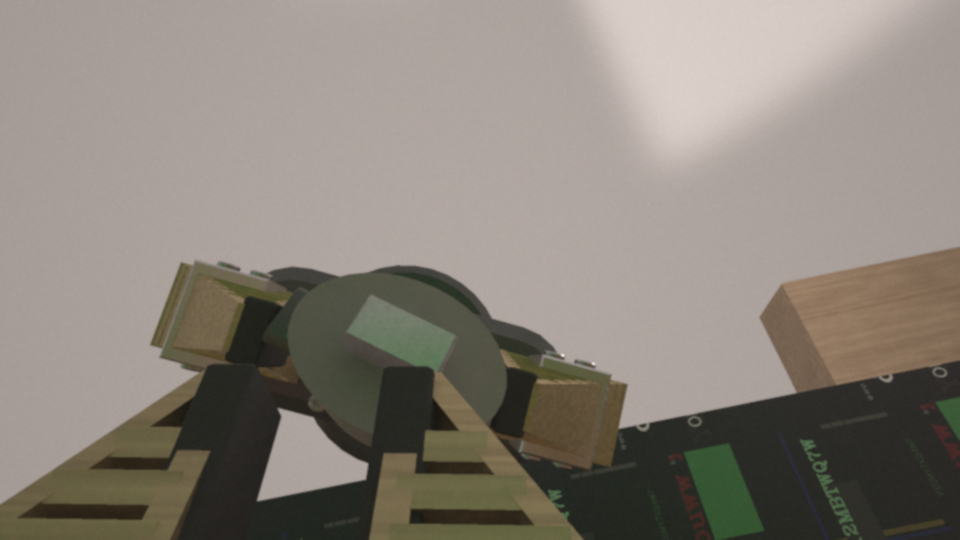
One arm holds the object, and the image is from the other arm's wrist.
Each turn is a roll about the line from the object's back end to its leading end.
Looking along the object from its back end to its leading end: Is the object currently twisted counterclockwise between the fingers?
Yes
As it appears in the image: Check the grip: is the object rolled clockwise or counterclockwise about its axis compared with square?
Clockwise
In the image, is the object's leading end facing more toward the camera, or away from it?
Toward
